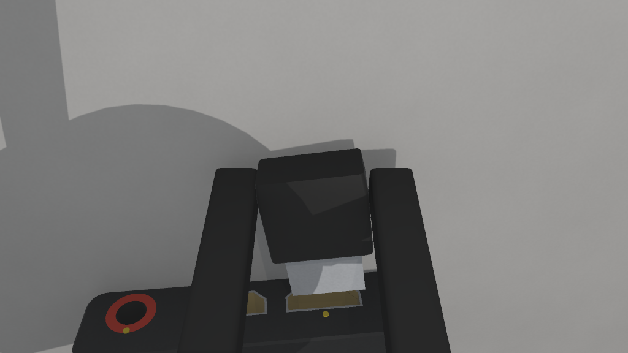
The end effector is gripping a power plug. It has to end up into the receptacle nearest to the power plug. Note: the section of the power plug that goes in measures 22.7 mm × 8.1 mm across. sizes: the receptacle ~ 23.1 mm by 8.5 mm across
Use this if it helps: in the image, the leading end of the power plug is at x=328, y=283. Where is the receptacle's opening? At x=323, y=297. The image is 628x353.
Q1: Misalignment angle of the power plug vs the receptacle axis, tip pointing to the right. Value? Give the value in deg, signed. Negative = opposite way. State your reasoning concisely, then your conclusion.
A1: Tip at x=328, y=283
30 mm back along its center line: x=316, y=210
If it were straight, that would be at x=329, y=210
The difference has a component of 12.7 px to the left
At about 3.54 px/mm, that's 12.7 / 3.54 = 3.6 mm
Its tail end leans asin(3.6 / 30) = 7° that way, so its tip points to the right
Answer: 7
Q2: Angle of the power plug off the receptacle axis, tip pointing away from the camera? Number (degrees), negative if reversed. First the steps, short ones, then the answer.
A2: If it were straight, the power plug would be seen about 42° from end-on
It's seen about 43° from end-on
Its tail end leans 43 - 42 = 1° further from the camera, so its tip points nearer to the camera
Answer: -1
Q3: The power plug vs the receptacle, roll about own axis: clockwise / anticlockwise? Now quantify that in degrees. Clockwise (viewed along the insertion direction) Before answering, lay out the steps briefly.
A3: Across its tip, its midline runs from x=293, y=286 to x=364, y=280
Matched to the receptacle, that would run from x=293, y=289 to x=363, y=277
So it's rolled about 5° clockwise
Answer: clockwise, 5°
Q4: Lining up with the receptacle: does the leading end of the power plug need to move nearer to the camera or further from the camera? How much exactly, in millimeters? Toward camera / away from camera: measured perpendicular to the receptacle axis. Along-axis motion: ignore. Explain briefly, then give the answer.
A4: Tip at x=328, y=283, receptacle at x=323, y=297
Gap along the axis ≈ 6.9 mm
Pushed straight in, it lands at x=328, y=298
Its miss has a component of 1.1 px nearer to the camera
Scale that way ≈ 2.4 px/mm
Offset = 1.1 / 2.4 = 0.5 mm
Answer: further, 0.5 mm
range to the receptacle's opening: 16.7 cm
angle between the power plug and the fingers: 99°
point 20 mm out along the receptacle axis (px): x=323, y=252
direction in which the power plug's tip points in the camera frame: [0.13, 0.82, 0.56]
